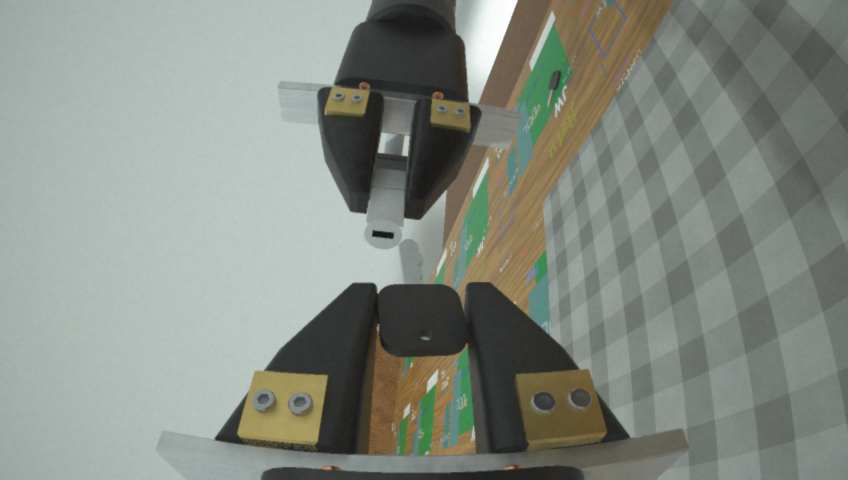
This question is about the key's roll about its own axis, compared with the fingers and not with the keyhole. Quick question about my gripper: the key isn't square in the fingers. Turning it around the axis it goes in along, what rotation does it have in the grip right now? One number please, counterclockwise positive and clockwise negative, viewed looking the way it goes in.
-7°
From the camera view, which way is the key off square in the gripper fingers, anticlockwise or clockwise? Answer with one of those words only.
clockwise
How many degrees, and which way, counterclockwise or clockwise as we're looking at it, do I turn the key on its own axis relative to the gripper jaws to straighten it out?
7 degrees counterclockwise
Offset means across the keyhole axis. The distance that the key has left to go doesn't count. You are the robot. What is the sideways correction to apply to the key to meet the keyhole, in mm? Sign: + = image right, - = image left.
-9.1 mm
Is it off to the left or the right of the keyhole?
right
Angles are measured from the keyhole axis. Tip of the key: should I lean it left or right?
Right.
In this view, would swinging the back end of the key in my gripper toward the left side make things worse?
No
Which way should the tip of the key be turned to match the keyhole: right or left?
Right
